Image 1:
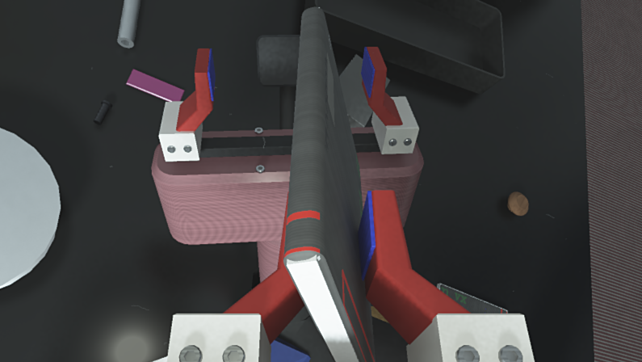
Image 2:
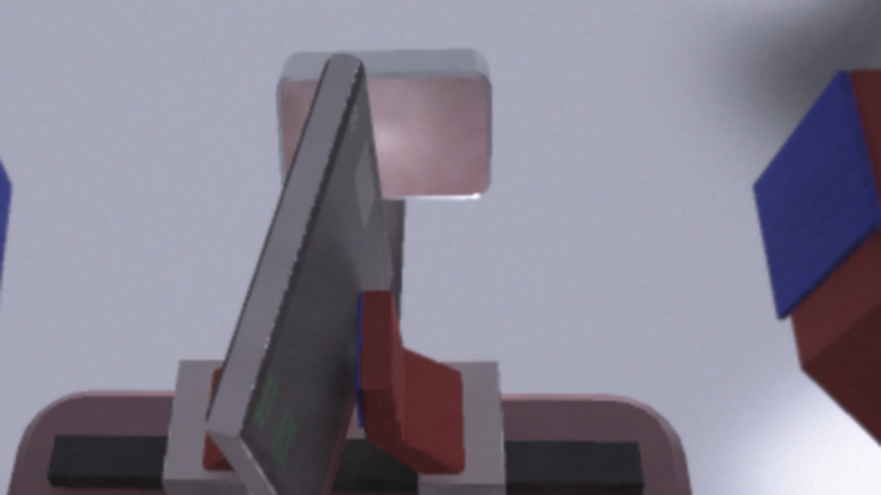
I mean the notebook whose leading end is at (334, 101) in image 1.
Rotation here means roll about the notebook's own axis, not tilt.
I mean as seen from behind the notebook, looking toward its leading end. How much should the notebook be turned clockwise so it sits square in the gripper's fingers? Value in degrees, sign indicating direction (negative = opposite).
+15.0
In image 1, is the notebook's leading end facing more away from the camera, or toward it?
away
